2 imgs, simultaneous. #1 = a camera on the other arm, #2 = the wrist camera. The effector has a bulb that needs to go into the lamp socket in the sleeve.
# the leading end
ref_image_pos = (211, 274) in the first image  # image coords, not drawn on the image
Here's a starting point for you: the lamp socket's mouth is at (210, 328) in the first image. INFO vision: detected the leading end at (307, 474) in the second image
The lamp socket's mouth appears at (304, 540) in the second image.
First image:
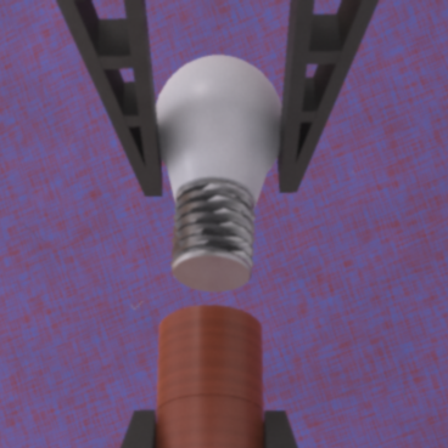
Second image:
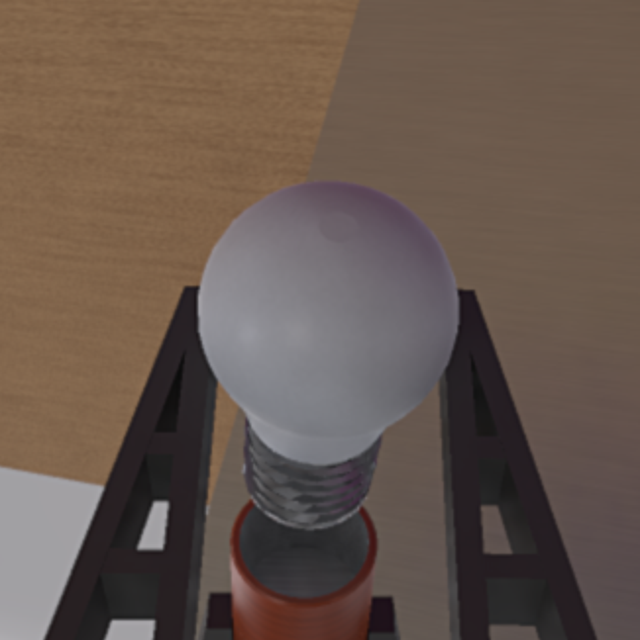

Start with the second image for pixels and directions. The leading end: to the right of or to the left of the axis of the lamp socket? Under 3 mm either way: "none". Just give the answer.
none

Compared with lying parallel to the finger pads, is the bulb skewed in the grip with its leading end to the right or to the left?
left

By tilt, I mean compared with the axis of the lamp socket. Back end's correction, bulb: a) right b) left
b

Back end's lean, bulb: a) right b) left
a

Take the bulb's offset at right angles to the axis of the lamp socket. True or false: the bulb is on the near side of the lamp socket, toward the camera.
False

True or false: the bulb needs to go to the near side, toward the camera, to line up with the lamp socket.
True

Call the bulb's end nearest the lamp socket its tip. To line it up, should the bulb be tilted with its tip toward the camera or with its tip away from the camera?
Tilt it 3° with its tip toward the camera.

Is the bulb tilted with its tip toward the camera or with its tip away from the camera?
It's tilted 3° with its tip away from the camera.
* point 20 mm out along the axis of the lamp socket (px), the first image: (211, 240)
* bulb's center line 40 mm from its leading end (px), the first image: (219, 107)
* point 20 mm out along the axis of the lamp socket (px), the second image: (307, 458)
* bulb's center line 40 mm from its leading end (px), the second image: (332, 282)
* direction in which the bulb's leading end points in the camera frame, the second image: [-0.08, 0.57, 0.82]
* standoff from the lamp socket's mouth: 13 mm
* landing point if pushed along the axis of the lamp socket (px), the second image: (305, 527)
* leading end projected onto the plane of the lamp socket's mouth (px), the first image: (211, 333)
